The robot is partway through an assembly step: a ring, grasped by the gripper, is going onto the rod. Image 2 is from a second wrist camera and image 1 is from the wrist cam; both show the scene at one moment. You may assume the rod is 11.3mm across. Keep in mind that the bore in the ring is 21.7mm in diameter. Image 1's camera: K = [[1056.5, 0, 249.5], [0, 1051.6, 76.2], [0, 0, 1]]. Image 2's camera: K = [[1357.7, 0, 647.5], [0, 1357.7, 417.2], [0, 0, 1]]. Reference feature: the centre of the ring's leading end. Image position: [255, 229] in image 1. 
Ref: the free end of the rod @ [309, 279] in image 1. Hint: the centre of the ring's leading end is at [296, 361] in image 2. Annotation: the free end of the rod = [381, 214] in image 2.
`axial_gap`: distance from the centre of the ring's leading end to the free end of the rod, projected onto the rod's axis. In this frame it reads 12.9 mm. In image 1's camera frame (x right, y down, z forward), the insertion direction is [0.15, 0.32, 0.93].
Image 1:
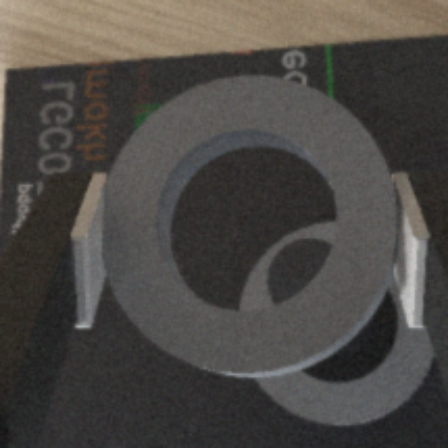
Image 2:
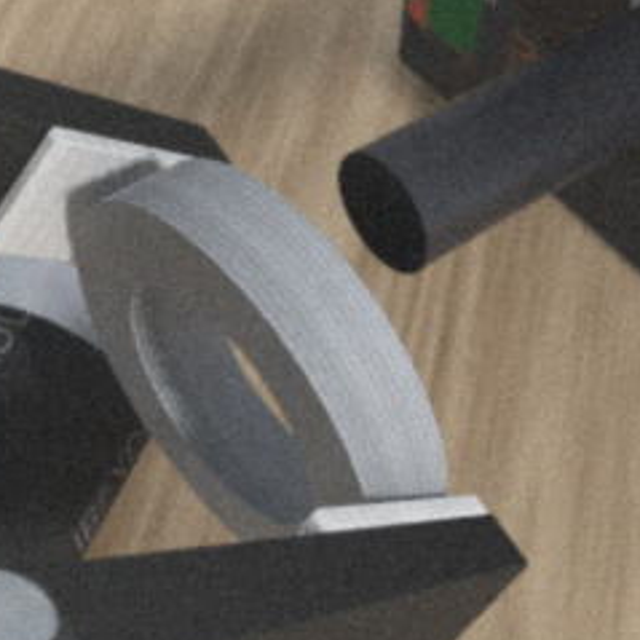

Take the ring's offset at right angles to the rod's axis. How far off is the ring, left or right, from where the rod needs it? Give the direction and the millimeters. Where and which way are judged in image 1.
5.3 mm left
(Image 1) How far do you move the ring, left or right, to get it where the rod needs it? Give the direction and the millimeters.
5.3 mm right
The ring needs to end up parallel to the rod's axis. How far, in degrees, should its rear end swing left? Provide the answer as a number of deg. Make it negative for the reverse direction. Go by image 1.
-1
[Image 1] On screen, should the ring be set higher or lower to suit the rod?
lower
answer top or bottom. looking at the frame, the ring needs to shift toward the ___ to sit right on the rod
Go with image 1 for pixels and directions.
bottom
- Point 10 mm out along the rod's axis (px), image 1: [301, 268]
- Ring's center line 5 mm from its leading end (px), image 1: [248, 222]
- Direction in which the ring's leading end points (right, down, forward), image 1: [0.17, 0.32, 0.93]
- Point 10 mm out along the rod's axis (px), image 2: [285, 267]
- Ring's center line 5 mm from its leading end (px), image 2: [246, 393]
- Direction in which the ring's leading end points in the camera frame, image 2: [0.65, -0.52, 0.55]
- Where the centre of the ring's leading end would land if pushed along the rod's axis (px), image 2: [418, 288]
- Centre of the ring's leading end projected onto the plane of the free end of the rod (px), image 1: [269, 247]
